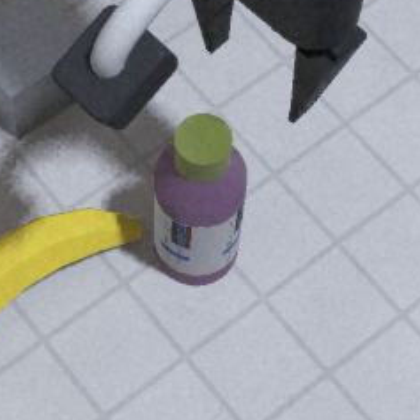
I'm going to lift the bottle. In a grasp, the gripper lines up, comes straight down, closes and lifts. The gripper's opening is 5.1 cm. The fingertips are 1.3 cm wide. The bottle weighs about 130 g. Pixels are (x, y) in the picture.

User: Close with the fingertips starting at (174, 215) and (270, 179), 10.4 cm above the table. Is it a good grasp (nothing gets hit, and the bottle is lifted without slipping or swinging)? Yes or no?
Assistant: No
